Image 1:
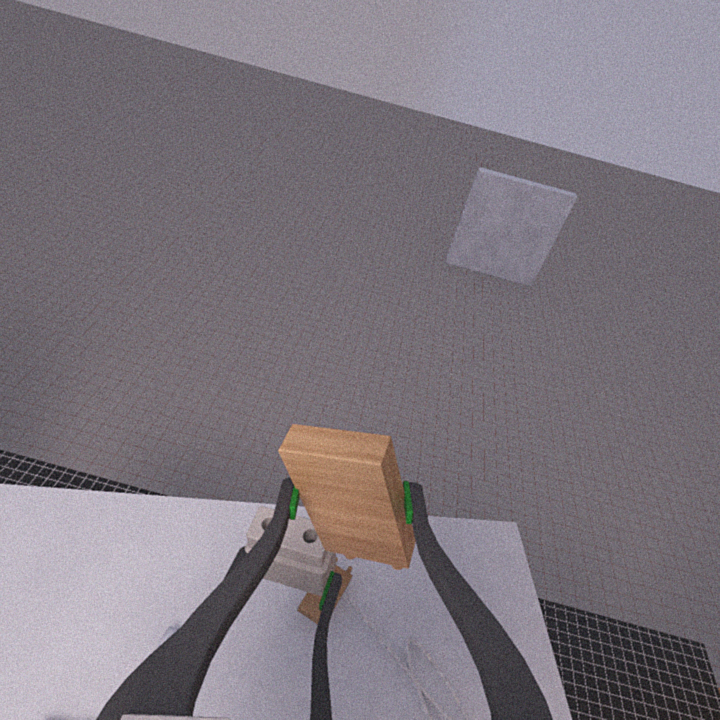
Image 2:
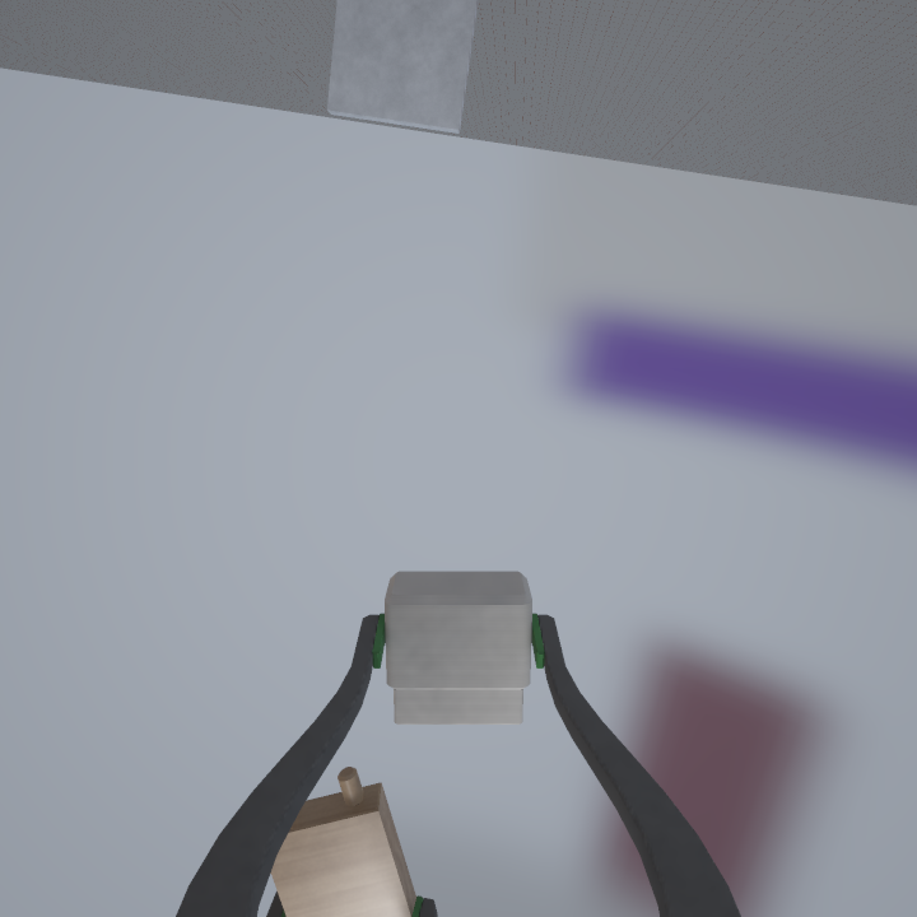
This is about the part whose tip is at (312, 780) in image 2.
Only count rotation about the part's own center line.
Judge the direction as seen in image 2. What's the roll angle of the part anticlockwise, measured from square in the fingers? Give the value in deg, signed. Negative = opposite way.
+17
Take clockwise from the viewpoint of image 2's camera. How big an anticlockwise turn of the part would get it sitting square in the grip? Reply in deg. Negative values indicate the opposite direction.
-17
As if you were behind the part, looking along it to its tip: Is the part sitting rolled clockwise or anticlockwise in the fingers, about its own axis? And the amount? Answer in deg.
clockwise, 17°
